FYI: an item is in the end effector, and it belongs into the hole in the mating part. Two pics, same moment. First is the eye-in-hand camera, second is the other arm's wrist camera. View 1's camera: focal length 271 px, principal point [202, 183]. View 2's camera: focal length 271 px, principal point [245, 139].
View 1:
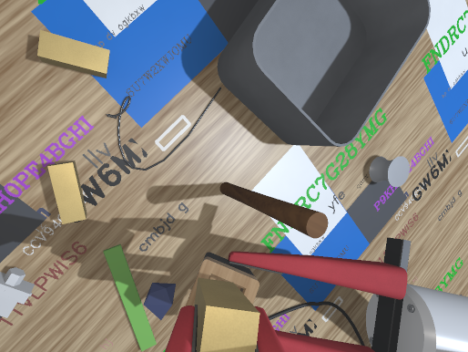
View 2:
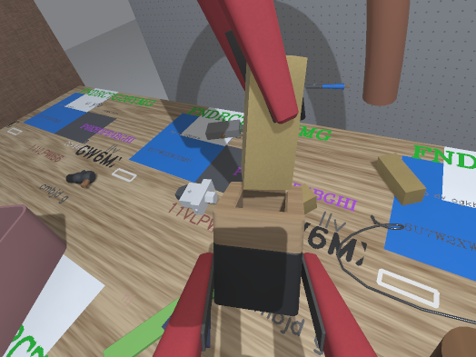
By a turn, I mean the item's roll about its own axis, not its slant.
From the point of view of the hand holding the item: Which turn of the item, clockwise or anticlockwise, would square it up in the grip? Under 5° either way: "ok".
Anticlockwise
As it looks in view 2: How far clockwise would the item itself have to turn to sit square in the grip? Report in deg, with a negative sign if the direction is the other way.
-8
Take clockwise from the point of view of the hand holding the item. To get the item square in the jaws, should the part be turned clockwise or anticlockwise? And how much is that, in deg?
8° anticlockwise
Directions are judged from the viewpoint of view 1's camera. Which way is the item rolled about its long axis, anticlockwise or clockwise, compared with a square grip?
Clockwise
